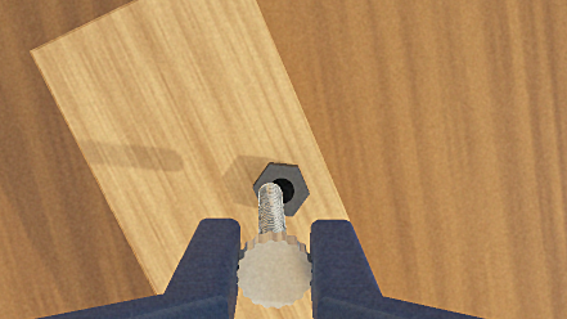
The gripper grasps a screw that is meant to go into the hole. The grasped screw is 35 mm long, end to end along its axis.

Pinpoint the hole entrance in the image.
(281, 191)

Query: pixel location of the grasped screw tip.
(270, 193)

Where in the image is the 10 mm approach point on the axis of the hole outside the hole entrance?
(282, 198)

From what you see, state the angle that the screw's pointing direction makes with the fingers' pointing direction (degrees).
3°

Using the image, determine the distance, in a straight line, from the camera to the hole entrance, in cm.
14.5 cm

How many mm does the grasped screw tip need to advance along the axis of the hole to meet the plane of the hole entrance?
Unclear from nearly end-on: roughly 0 to 14 mm. A look from the side would help.

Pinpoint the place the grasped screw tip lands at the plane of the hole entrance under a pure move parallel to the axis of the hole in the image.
(270, 186)

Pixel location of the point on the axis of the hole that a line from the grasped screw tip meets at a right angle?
(282, 198)

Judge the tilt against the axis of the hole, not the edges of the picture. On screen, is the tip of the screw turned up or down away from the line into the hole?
up

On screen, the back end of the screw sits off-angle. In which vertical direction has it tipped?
Down

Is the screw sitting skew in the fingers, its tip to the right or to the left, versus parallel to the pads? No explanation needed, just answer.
left

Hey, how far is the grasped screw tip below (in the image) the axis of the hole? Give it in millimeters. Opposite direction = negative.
-0.9
